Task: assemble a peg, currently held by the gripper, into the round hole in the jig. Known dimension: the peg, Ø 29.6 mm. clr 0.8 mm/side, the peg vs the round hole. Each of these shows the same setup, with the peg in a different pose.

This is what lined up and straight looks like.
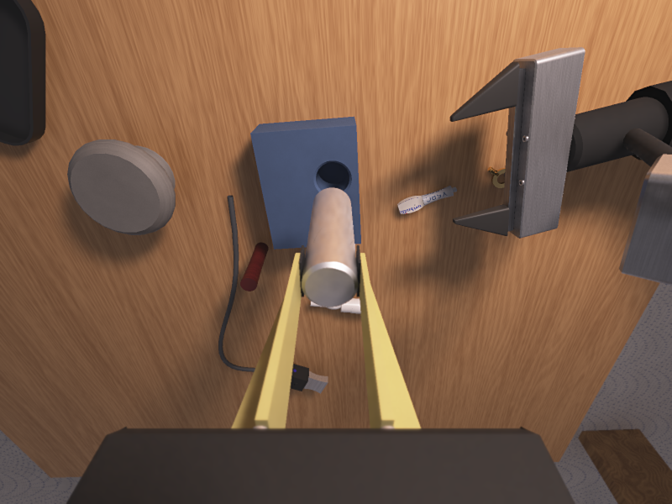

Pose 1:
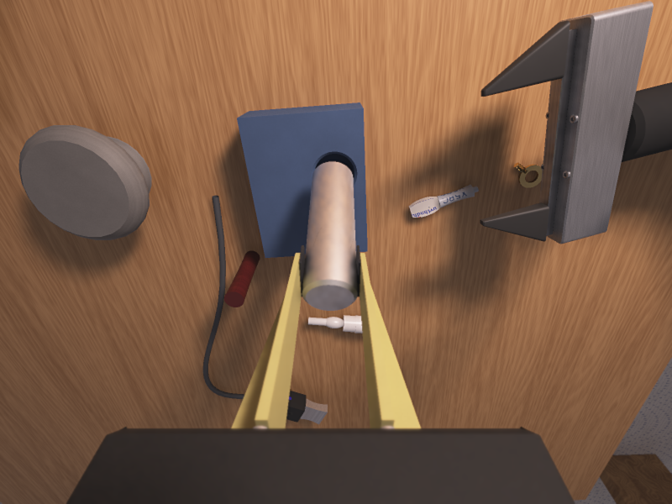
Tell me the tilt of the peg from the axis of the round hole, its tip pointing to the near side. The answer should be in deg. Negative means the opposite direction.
+20.4
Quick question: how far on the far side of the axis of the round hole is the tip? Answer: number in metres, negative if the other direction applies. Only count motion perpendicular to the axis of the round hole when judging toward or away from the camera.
-0.0030
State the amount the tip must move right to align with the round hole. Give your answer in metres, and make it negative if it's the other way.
+0.0014
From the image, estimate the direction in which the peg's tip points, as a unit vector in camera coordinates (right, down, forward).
[0.01, -0.76, 0.65]
